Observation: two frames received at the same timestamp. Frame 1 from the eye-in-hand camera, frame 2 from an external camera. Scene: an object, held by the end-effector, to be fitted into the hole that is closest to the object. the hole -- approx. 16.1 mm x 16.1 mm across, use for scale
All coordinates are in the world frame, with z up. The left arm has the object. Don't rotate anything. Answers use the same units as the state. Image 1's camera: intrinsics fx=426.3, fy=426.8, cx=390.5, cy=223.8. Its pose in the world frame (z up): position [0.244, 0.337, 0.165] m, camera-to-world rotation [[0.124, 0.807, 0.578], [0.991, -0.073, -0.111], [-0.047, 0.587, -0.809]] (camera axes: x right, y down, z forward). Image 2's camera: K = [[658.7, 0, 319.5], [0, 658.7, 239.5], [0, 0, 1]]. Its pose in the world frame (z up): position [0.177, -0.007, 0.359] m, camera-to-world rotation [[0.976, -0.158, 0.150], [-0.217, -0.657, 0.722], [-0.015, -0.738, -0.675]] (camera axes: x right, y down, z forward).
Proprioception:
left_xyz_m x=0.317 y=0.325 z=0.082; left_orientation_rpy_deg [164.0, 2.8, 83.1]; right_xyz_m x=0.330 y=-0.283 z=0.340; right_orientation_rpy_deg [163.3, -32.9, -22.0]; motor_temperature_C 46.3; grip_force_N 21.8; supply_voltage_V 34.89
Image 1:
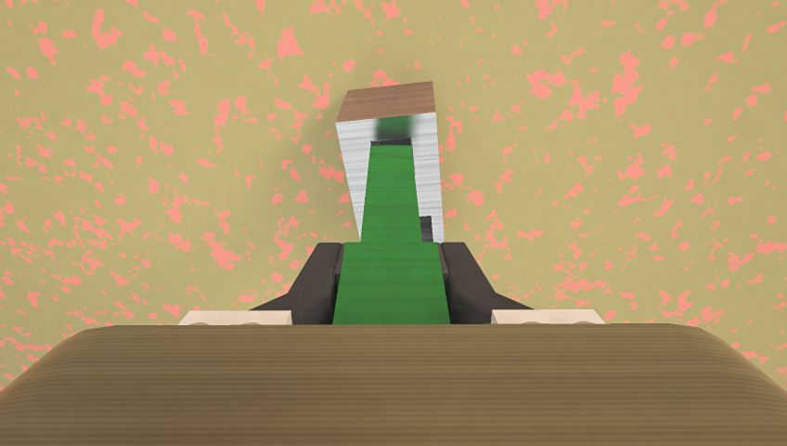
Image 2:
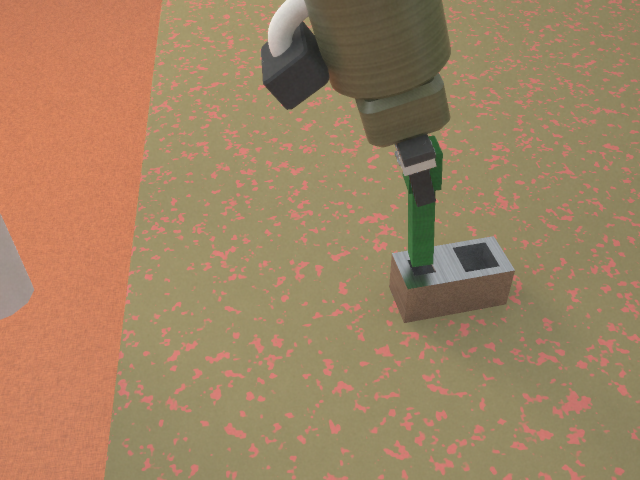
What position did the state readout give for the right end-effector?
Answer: x=0.330 y=-0.283 z=0.340
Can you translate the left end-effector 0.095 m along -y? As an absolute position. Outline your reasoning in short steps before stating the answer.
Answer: Now at x=0.317 y=0.325 z=0.082
Move by x=0.000 y=-0.095 z=0.000
x: 0.317 + 0.000 = 0.317
y: 0.325 - 0.095 = 0.230
z: 0.082 + 0.000 = 0.082
So: x=0.317 y=0.230 z=0.082
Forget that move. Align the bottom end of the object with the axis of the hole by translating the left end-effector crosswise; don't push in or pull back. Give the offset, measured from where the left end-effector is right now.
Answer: x=0.002 y=0.000 z=0.000
